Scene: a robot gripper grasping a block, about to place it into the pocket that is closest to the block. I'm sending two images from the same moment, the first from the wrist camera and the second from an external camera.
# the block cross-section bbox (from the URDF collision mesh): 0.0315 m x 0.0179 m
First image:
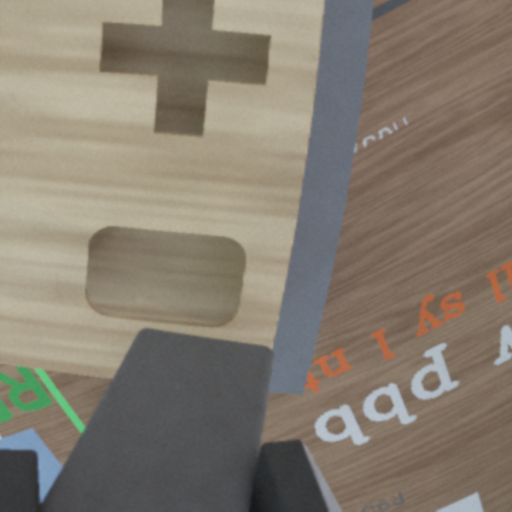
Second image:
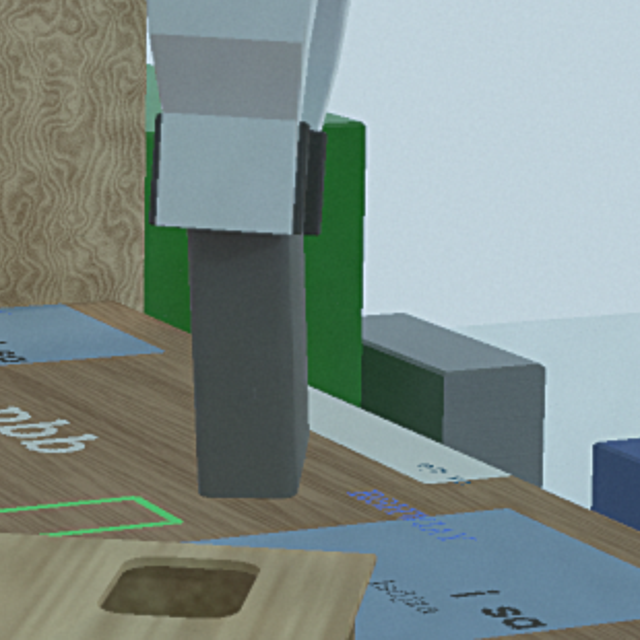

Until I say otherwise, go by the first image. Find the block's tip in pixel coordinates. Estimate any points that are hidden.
(201, 370)
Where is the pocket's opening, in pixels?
(164, 278)
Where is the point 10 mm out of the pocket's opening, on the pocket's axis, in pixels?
(162, 298)
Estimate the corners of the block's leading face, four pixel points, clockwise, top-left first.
(137, 325), (275, 346), (264, 412), (133, 390)
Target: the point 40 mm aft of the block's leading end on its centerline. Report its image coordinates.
(161, 486)
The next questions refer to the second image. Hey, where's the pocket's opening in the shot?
(179, 586)
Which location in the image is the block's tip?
(254, 463)
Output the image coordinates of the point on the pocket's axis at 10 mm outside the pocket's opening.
(180, 532)
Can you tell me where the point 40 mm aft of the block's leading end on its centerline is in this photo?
(247, 257)
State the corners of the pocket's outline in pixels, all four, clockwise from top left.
(128, 554), (264, 562), (235, 620), (90, 612)
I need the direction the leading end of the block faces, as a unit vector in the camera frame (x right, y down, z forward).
[0.04, 0.95, 0.30]
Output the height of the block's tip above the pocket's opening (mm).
20.9 mm
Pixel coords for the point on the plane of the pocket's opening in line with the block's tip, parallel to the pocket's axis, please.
(252, 574)
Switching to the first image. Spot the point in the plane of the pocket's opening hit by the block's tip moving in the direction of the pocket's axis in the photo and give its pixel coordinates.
(201, 323)
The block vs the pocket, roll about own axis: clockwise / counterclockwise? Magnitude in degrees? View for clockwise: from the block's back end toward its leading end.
Counterclockwise, 2°
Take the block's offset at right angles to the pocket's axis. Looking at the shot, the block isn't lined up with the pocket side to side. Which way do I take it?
Left
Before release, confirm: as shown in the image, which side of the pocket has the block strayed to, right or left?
Right
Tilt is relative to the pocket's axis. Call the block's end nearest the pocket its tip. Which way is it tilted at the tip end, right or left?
right
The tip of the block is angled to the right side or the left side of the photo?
It is angled to the right side.
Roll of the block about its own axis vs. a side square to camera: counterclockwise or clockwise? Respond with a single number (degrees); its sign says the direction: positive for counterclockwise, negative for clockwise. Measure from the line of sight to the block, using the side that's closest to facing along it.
+9
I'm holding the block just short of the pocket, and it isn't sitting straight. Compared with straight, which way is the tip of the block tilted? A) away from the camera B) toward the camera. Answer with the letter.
A
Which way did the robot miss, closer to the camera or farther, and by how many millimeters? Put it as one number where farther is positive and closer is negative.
+12.6 mm
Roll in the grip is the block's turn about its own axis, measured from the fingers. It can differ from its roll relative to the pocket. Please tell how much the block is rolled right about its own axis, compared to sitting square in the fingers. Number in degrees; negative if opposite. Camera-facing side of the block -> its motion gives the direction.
+1
